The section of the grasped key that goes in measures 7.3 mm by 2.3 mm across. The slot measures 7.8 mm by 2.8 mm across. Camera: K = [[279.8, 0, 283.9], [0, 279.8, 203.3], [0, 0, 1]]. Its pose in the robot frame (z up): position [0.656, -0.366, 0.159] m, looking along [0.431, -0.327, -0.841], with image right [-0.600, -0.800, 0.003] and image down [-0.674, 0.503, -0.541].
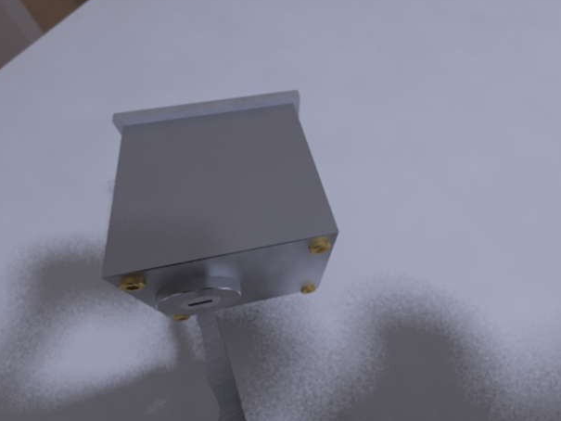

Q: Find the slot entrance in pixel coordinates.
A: [200, 302]

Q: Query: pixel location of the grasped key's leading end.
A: [201, 309]

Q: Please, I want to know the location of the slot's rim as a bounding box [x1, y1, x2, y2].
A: [187, 299, 213, 306]

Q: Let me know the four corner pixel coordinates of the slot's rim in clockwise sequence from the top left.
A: [187, 304], [211, 299], [213, 301], [189, 306]

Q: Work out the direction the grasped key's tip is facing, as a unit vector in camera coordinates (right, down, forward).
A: [-0.40, -0.78, 0.49]

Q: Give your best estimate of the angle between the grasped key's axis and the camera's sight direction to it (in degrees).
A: 73.7 degrees

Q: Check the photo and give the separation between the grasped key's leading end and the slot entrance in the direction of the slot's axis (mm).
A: 3 mm

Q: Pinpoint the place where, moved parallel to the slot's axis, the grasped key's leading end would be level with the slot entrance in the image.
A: [201, 301]

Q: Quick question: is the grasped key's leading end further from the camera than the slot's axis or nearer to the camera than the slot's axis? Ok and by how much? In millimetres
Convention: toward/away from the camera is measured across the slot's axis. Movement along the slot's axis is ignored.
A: Nearer, 2 mm

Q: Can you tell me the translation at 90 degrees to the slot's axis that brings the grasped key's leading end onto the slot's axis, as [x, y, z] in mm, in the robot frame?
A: [0.3, 0.7, -1.7]

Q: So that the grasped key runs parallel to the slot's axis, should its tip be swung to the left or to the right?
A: Right

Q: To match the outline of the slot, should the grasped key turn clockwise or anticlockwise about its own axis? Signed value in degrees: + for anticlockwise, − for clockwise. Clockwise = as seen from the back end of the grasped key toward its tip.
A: 0.0

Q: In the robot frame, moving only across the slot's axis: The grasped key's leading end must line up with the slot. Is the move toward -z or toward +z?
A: -z

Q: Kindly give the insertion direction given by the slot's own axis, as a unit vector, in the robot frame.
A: [0.91, -0.42, 0.00]
